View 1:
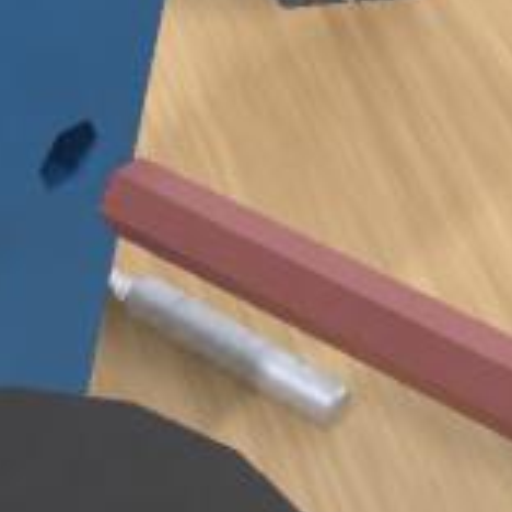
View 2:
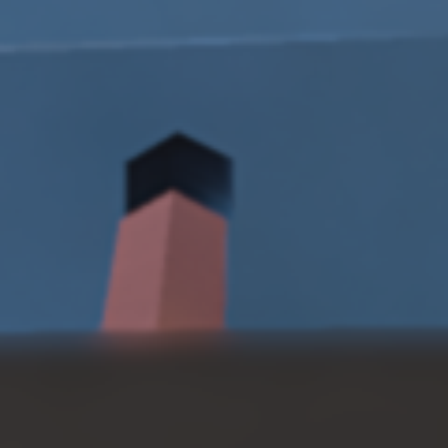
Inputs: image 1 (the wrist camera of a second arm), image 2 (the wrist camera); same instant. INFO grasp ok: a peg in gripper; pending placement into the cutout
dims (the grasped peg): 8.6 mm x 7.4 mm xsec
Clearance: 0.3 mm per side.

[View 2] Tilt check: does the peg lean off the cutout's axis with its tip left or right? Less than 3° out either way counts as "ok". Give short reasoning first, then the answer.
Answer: Tip at (174, 247)
10 mm back along its center line: (169, 293)
If it were straight, that would be at (182, 307)
The difference has a component of 11.3 px left
At about 14.68 px/mm, that's 11.3 / 14.68 = 0.8 mm
Its rear end leans asin(0.8 / 10) = 5° that way, so its tip points right
Answer: Right
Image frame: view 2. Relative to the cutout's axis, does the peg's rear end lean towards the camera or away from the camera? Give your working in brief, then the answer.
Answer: Tip at (174, 247)
10 mm back along its center line: (169, 293)
If it were straight, that would be at (182, 307)
The difference has a component of 15.2 px towards the camera
At about 13.38 px/mm, that's 15.2 / 13.38 = 1.1 mm
Its rear end leans asin(1.1 / 10) = 6° that way, so its tip points away from the camera
Answer: Towards
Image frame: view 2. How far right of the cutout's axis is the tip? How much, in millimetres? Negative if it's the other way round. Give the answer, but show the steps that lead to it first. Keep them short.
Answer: Tip at (174, 247), cutout at (179, 189)
Gap along the axis ≈ 8.7 mm
Pushed straight in, it lands at (167, 198)
Its miss has a component of 13.4 px left
Scale that way ≈ 13.54 px/mm
Offset = 13.4 / 13.54 = 1.0 mm
Answer: -1.0
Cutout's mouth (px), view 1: (69, 156)
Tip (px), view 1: (120, 191)
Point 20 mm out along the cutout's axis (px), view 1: (199, 251)
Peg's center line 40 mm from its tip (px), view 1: (445, 355)
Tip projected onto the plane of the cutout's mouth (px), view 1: (65, 151)
